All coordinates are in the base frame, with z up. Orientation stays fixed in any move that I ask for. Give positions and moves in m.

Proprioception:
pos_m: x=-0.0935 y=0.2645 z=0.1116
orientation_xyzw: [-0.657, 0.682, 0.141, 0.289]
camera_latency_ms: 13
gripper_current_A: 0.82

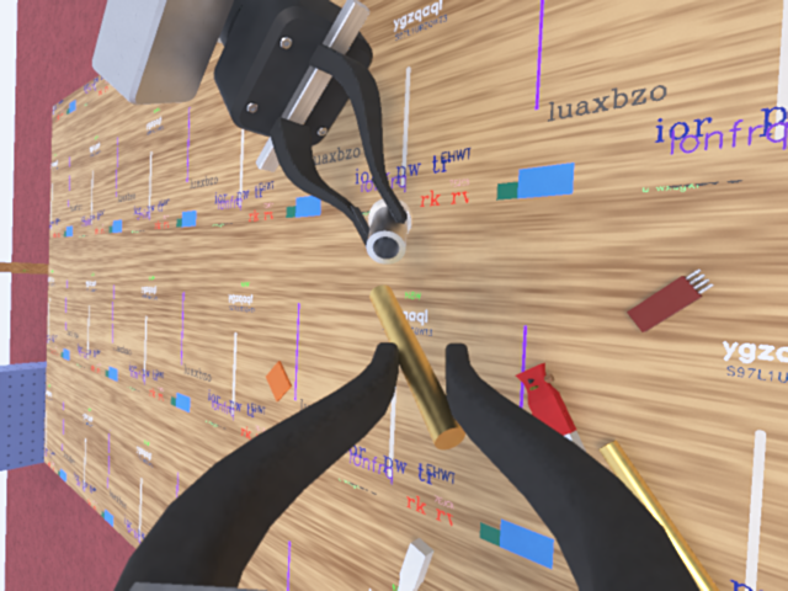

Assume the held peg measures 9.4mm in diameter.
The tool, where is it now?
x=-0.0935 y=0.2645 z=0.1116
